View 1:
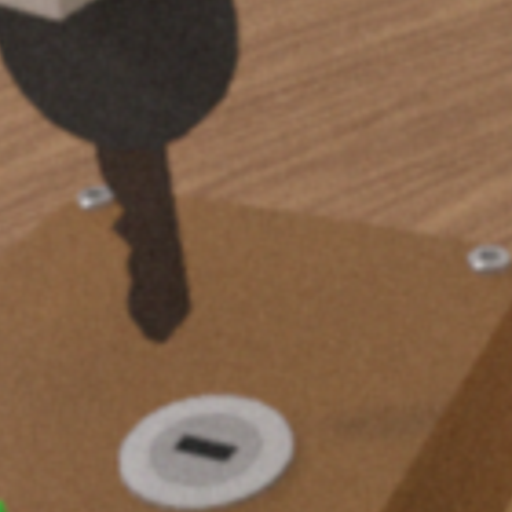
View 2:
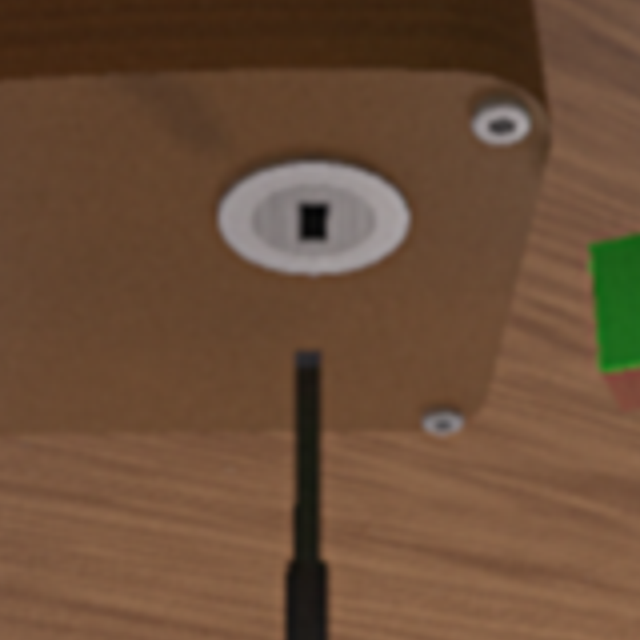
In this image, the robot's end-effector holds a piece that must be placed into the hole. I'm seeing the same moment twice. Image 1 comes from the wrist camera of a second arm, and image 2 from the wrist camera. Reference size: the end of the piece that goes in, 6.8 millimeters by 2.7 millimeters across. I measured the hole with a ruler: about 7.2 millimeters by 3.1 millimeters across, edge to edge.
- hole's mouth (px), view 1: (205, 448)
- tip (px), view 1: (162, 336)
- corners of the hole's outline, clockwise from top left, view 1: (184, 433), (240, 447), (227, 464), (170, 450)
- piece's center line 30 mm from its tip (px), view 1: (117, 72)
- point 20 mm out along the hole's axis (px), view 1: (179, 295)
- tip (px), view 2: (308, 355)
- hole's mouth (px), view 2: (313, 221)
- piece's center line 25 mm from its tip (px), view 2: (308, 595)
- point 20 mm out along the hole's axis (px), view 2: (313, 393)
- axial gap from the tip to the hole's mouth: 14.0 mm
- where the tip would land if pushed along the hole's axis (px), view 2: (309, 240)
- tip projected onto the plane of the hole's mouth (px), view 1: (181, 440)
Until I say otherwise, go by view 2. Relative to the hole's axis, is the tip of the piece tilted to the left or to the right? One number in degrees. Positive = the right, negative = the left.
0
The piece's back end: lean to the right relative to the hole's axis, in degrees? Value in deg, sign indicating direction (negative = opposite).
0
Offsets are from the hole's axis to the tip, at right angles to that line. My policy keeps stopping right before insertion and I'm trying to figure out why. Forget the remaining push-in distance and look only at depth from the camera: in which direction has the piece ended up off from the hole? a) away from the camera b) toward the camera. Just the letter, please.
a
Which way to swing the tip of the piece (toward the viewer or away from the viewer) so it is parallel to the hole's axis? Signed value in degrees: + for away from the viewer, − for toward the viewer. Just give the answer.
0
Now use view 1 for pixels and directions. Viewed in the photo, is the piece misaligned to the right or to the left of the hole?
Left
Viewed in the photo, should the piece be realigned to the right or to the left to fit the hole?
Right
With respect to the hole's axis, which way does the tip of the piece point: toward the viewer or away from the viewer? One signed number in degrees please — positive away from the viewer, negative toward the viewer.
0
